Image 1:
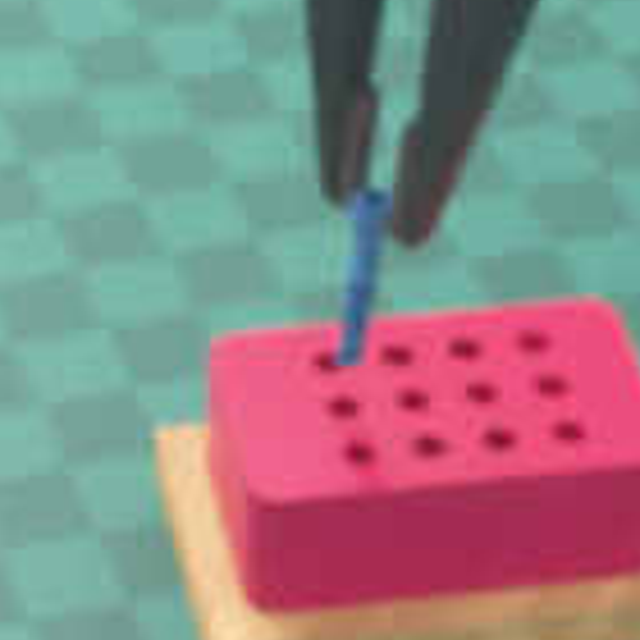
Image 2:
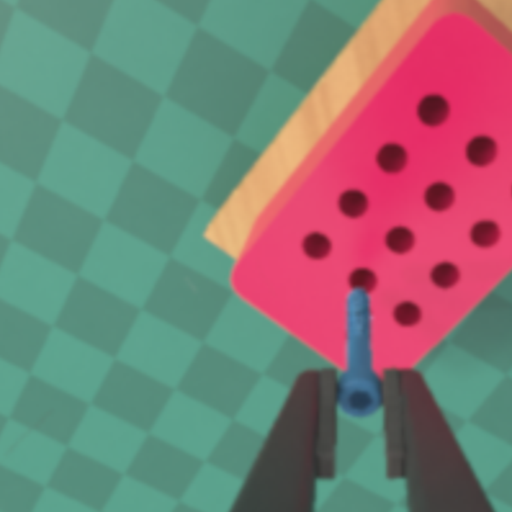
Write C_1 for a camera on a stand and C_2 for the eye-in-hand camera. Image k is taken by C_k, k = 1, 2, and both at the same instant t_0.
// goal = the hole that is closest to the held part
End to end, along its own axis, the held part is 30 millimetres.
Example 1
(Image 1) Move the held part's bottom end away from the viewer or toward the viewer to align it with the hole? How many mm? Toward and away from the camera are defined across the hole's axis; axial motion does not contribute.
0.7 mm toward

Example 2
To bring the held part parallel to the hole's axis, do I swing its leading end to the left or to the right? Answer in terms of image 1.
right

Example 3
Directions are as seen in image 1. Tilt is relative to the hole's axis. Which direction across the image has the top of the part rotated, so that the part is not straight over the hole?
Right

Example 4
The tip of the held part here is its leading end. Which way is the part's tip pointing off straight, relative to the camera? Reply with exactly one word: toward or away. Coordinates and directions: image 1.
away

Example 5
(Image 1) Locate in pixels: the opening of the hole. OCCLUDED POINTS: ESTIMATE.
[344, 407]

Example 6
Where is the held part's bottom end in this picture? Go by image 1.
[349, 359]

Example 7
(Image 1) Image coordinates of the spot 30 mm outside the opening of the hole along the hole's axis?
[353, 240]

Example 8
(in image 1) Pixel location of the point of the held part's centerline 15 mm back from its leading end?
[362, 279]

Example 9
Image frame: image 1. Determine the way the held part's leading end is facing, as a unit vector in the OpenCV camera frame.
[-0.06, 0.78, 0.63]

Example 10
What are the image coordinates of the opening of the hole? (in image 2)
[362, 280]

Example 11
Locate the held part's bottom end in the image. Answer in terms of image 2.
[358, 299]

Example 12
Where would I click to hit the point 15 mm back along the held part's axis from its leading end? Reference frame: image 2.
[359, 345]

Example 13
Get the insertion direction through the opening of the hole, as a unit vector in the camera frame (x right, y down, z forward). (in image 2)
[0.07, -0.53, 0.85]

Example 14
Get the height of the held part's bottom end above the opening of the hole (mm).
8.4

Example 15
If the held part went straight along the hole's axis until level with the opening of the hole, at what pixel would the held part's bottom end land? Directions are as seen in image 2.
[362, 276]

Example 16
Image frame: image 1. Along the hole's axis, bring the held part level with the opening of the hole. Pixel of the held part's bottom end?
[347, 404]
